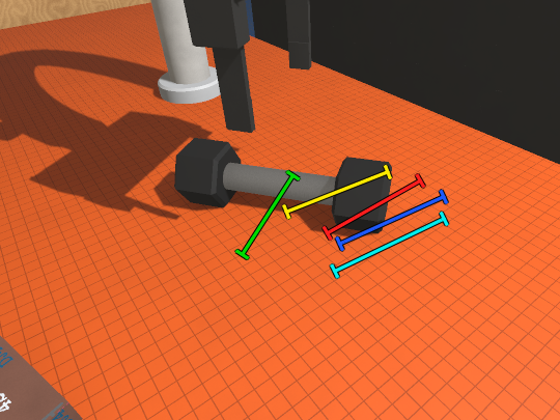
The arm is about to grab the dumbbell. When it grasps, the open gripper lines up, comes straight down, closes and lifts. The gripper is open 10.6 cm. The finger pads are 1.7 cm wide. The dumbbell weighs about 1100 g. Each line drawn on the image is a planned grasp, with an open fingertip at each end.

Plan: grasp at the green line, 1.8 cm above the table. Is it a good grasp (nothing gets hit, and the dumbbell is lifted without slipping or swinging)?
Yes.
